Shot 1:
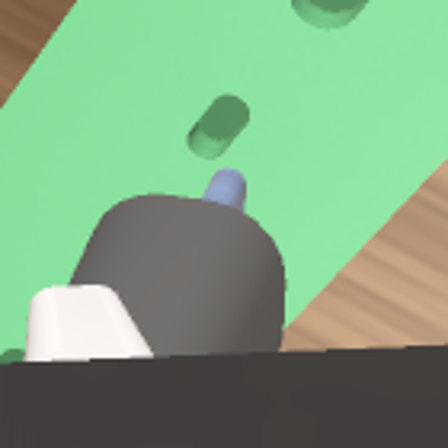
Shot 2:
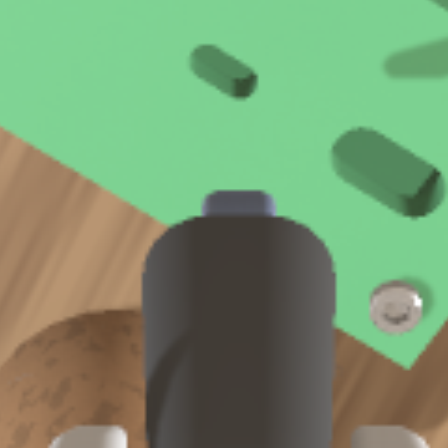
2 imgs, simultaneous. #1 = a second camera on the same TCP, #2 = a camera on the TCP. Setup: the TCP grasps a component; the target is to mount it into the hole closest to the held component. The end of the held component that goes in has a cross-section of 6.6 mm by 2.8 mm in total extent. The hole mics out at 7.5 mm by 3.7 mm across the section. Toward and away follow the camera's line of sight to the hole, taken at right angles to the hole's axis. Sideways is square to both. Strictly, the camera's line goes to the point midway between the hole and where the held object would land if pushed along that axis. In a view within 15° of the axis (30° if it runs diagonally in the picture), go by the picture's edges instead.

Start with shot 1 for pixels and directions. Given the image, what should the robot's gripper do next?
Twist the component 34° clockwise, as seen from its back end. Shift the component 3.8 mm left and 3.3 mm away from the camera. Then push it straight in.
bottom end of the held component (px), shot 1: (229, 202)
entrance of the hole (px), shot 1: (218, 127)
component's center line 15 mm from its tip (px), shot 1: (184, 293)
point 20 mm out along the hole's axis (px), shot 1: (163, 225)
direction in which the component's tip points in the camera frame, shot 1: [0.37, -0.38, 0.84]
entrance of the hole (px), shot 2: (223, 71)
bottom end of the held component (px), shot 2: (238, 204)
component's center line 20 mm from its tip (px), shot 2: (238, 330)
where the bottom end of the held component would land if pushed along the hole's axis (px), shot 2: (238, 116)
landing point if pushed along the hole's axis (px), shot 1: (270, 118)
